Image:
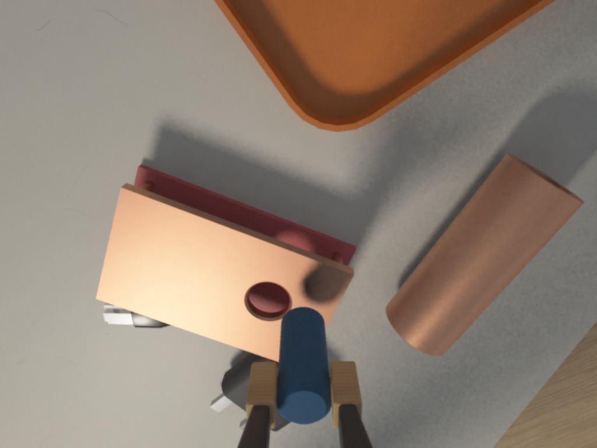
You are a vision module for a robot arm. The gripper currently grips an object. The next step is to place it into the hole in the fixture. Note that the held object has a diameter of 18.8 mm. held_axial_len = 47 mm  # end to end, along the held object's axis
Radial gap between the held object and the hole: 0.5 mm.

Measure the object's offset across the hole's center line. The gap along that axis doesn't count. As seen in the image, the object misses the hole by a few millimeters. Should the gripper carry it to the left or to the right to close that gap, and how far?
To the left, 16.4 mm
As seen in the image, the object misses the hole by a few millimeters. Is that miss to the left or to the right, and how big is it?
To the right, 16.4 mm
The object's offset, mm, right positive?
16.4 mm
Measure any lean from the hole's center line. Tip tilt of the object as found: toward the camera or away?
As found, the tip is tilted 3.0° away from the camera.
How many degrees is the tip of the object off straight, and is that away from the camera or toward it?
3.0°, away from the camera
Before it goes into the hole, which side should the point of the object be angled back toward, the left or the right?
It should be angled back toward the right.
